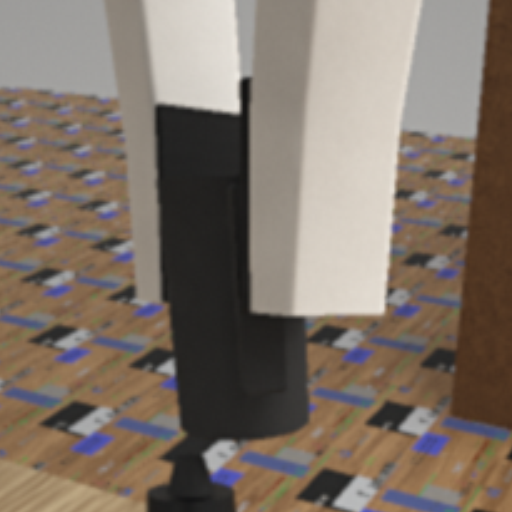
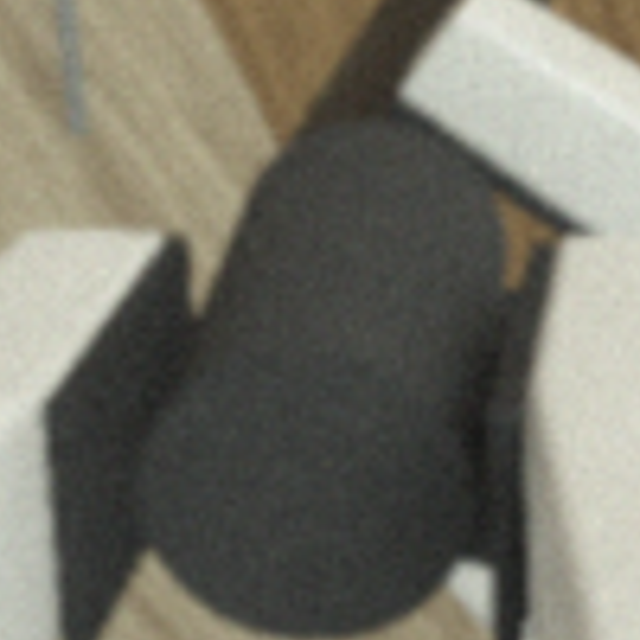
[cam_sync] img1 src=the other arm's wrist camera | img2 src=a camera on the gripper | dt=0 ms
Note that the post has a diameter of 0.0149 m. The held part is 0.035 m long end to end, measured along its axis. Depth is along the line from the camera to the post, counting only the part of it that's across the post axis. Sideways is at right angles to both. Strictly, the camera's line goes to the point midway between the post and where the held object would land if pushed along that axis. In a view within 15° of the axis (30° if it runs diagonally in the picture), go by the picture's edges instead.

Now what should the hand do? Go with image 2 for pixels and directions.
Tilt the held part's tail end 4° left and 4° to the near side, pivoting on its leading end. Shift the held part 2 mm left and 8 mm to the far side. Then push it straight on.
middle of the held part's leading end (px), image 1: (245, 424)
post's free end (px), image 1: (189, 457)
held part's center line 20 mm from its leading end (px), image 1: (236, 288)
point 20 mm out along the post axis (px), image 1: (186, 323)
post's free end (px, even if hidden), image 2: (320, 307)
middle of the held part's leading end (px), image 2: (373, 245)
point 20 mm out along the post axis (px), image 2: (267, 416)
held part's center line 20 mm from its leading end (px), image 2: (339, 377)
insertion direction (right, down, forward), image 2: [0.02, -0.27, 0.96]
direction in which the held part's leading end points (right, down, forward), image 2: [-0.02, -0.36, 0.93]
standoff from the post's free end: 5 mm
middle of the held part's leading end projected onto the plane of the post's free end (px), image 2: (384, 222)
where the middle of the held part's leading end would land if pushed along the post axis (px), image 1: (245, 458)

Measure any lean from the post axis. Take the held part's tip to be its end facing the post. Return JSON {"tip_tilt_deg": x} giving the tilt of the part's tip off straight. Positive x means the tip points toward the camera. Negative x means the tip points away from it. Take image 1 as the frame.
{"tip_tilt_deg": -5}

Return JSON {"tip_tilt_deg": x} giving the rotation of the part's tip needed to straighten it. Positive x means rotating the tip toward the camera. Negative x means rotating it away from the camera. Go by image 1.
{"tip_tilt_deg": 5}
